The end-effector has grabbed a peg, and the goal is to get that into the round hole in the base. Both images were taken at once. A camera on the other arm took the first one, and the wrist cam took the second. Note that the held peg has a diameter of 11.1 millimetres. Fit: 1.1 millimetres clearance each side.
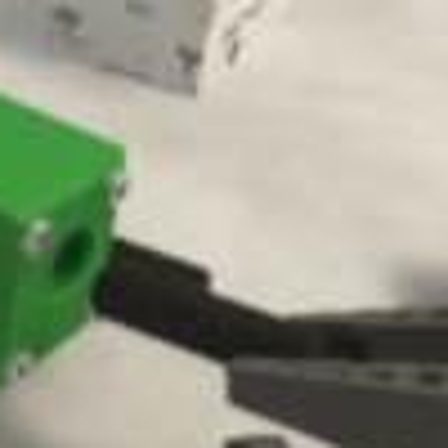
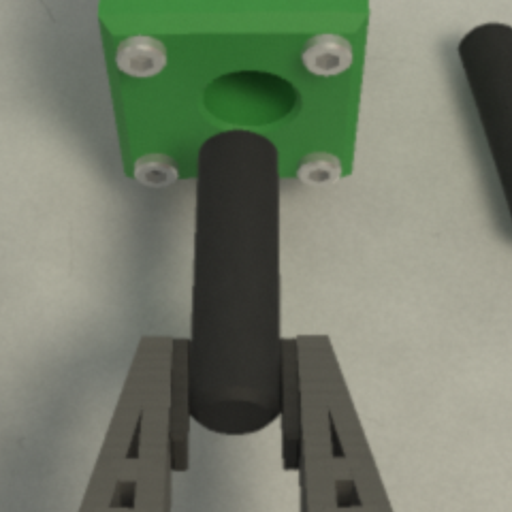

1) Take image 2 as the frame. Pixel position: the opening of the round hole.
(249, 103)
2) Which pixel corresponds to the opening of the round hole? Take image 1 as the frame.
(70, 264)
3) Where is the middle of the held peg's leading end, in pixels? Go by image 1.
(103, 285)
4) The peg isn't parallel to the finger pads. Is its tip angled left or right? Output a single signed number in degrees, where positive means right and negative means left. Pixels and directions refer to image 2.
1
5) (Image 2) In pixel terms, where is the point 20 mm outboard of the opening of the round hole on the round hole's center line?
(250, 223)
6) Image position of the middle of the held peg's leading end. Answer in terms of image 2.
(238, 150)
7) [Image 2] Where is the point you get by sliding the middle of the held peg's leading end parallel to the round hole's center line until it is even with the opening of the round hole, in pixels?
(238, 103)
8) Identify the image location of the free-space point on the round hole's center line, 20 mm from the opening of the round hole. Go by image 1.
(164, 309)
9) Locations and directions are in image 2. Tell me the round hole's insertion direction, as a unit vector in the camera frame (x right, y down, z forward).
[0.00, -0.90, 0.44]
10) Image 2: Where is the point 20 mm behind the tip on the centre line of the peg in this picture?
(236, 268)
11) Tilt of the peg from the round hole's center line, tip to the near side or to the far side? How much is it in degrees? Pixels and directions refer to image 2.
far side, 6°
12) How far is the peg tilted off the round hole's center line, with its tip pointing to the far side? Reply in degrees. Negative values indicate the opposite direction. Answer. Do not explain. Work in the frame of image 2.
6
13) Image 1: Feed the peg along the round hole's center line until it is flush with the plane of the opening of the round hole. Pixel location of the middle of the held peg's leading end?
(65, 267)
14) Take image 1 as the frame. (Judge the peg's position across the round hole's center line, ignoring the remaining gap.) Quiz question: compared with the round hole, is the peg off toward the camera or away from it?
Toward it
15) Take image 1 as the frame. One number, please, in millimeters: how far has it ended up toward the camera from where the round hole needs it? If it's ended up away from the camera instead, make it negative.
+1.3 mm
